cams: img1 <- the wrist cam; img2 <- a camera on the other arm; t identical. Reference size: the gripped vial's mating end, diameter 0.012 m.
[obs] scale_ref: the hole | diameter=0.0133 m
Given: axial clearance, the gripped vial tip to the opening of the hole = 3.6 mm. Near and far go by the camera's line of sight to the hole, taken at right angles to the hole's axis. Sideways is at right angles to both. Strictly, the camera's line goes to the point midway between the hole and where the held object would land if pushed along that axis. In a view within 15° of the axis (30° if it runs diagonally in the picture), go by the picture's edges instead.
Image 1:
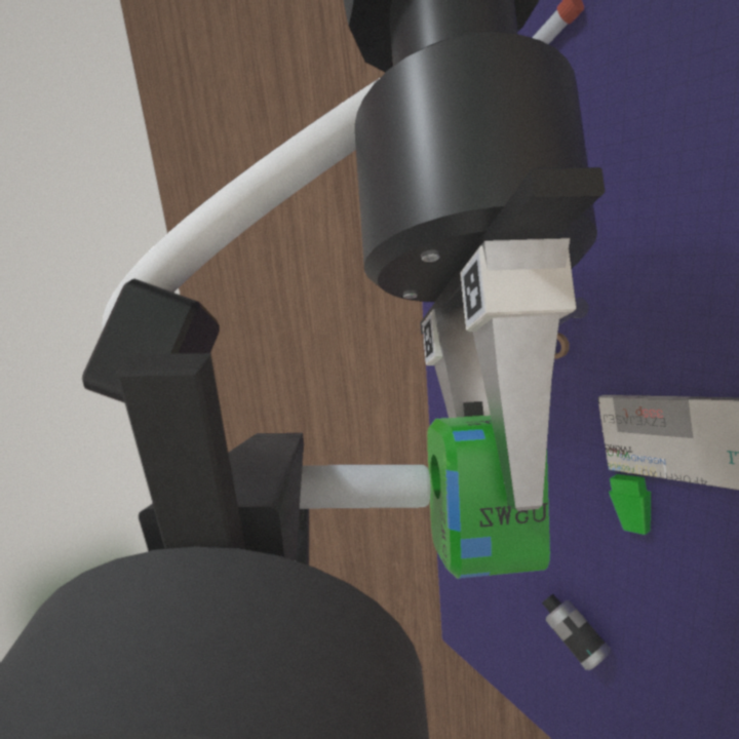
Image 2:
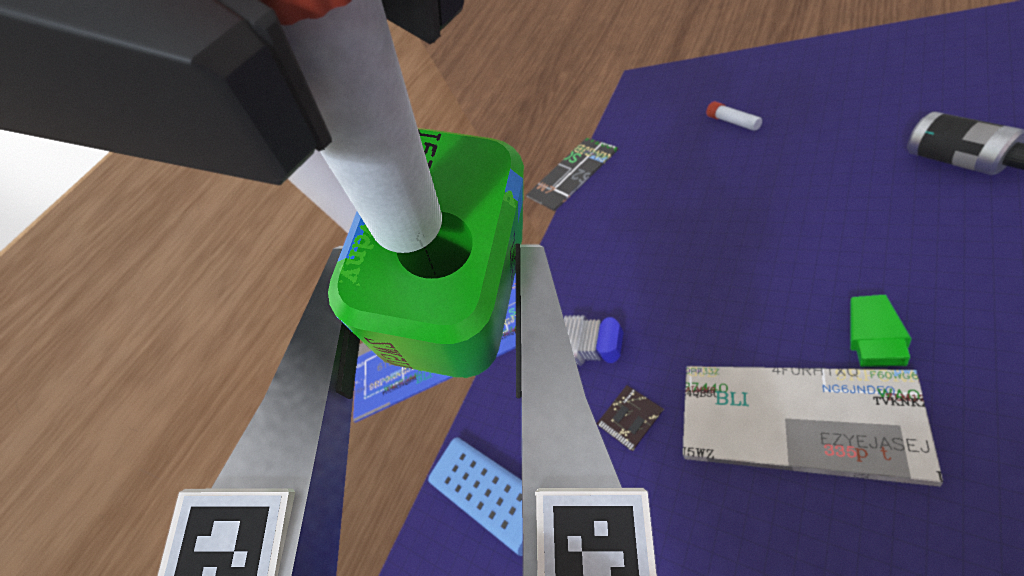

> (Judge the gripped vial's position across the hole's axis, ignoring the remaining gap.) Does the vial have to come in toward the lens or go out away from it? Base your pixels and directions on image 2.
in
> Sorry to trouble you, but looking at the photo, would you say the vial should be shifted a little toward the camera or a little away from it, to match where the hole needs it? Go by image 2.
toward
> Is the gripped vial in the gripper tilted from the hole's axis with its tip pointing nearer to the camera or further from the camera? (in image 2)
further
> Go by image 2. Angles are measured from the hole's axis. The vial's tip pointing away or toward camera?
away
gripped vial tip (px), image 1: [426, 485]
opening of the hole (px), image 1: [435, 476]
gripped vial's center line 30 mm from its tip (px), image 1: [322, 486]
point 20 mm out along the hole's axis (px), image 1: [368, 481]
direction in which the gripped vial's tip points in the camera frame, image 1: [1.00, 0.01, 0.07]
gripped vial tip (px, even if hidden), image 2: [407, 222]
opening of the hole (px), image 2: [434, 243]
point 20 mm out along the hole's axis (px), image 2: [410, 171]
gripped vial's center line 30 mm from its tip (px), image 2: [349, 92]
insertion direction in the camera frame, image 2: [0.01, 0.40, 0.92]
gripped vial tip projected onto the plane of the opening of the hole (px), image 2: [411, 233]
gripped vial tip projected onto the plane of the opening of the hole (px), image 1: [439, 484]
